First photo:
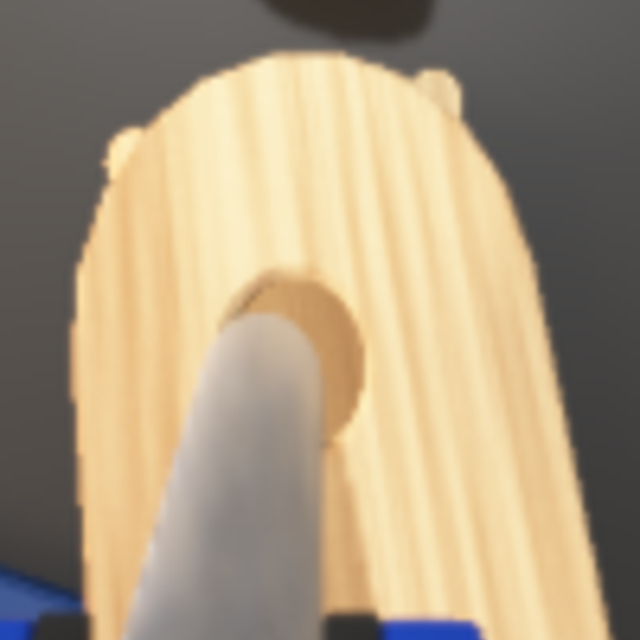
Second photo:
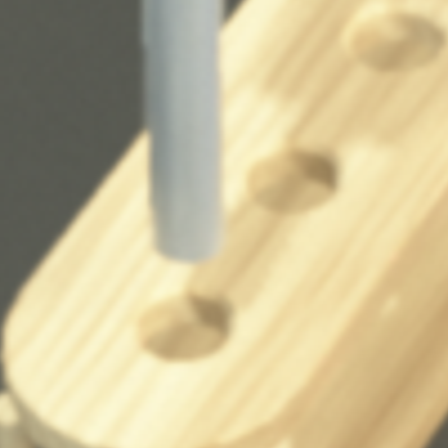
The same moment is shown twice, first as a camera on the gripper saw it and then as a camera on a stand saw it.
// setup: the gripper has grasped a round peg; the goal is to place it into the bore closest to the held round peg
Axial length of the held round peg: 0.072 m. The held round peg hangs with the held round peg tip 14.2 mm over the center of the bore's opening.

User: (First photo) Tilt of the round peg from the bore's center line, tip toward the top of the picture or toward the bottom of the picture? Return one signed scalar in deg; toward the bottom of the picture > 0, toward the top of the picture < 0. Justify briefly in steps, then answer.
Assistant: Tip at (260, 387)
30 mm back along its center line: (241, 524)
If it were straight, that would be at (209, 424)
The difference has a component of 100.4 px toward the bottom of the picture
At about 23.03 px/mm, that's 100.4 / 23.03 = 4.4 mm
Its tail end leans asin(4.4 / 30) = 8° that way, so its tip points toward the top of the picture
=> -8
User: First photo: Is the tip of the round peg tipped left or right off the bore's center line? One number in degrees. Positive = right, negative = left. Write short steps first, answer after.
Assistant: Tip at (260, 387)
30 mm back along its center line: (241, 524)
If it were straight, that would be at (209, 424)
The difference has a component of 33.5 px right
At about 17.78 px/mm, that's 33.5 / 17.78 = 1.9 mm
Its tail end leans asin(1.9 / 30) = 4° that way, so its tip points left
=> -4
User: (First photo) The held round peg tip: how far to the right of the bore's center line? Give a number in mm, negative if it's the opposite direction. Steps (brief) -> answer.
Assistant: Tip at (260, 387), bore at (293, 365)
Gap along the axis ≈ 14.2 mm
Pushed straight in, it lands at (277, 375)
Its miss has a component of 15.5 px left
Scale that way ≈ 12.32 px/mm
Offset = 15.5 / 12.32 = 1.3 mm
=> -1.3
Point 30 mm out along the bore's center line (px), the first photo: (256, 391)
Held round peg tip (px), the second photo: (187, 241)
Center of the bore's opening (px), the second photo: (183, 323)
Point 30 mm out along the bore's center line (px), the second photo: (167, 145)
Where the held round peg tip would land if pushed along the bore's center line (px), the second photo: (194, 324)
